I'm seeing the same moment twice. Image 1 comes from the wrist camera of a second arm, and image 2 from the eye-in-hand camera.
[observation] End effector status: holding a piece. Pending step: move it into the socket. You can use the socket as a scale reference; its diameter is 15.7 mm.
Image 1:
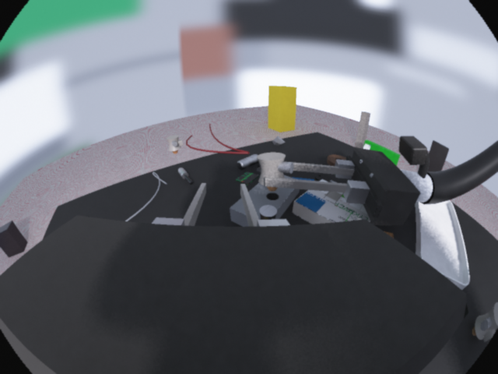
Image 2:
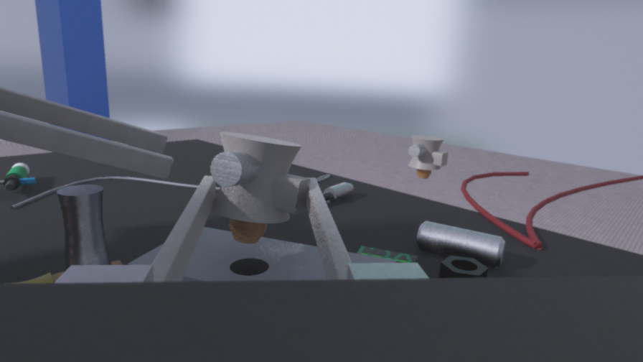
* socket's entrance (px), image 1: (272, 196)
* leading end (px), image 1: (272, 189)
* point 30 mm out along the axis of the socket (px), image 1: (274, 175)
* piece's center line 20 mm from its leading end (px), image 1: (271, 173)
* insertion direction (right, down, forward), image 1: [0.02, 0.83, 0.55]
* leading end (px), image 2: (245, 239)
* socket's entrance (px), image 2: (249, 266)
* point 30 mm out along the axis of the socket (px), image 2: (250, 194)
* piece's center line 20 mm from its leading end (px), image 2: (253, 190)
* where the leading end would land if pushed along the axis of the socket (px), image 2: (245, 265)
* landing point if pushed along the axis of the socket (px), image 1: (272, 197)
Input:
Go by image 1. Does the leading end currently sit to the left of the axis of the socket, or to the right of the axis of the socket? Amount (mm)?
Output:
0.6 mm left
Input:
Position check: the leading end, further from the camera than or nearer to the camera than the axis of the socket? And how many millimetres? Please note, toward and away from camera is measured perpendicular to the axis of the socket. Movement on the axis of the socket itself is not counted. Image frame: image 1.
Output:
1.5 mm nearer
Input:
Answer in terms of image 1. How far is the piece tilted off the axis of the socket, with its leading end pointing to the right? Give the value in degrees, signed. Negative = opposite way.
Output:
5
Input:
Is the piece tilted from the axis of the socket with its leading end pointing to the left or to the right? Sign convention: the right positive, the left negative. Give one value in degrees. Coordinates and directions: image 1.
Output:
5
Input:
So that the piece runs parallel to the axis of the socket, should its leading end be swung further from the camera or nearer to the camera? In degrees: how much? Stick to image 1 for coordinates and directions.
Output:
8 degrees further
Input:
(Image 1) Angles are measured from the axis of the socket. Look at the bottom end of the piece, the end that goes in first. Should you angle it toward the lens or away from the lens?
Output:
away
